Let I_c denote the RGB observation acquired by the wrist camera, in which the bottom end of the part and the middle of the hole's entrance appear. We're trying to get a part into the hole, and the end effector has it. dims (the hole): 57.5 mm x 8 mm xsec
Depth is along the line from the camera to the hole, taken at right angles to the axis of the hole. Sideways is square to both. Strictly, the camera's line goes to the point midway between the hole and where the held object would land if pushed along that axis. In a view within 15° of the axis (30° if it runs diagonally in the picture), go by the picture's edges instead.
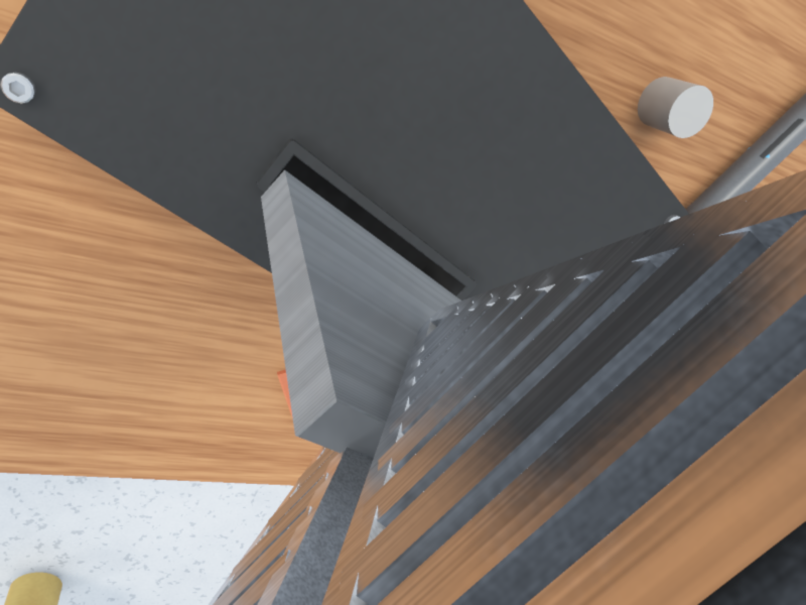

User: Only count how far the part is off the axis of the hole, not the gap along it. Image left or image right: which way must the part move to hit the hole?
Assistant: Image right

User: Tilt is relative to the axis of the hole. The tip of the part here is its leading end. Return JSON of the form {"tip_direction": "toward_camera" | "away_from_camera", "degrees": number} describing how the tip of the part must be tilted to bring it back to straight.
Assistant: {"tip_direction": "away_from_camera", "degrees": 7}

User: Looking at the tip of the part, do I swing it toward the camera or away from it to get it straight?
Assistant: Away

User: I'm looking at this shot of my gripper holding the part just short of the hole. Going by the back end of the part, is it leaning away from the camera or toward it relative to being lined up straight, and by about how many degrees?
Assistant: Away from the camera, 7°

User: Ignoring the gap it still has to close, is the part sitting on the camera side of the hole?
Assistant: Yes

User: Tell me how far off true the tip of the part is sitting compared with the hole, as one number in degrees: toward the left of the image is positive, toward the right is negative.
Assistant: -4°

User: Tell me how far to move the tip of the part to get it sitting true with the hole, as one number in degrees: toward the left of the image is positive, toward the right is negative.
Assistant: 4°
